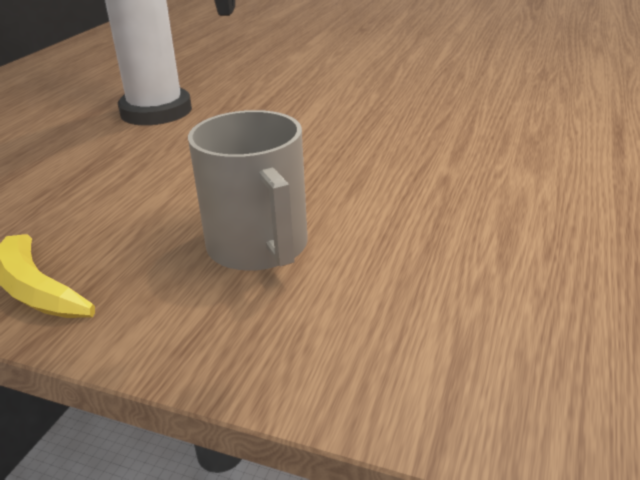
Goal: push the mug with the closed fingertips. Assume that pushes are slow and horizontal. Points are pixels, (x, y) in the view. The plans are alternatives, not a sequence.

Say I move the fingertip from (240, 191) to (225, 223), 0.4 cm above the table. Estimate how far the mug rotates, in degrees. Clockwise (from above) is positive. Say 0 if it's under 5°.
-16

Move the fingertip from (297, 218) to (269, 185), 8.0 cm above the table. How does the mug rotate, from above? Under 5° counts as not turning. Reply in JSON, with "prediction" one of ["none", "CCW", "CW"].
{"prediction": "none"}
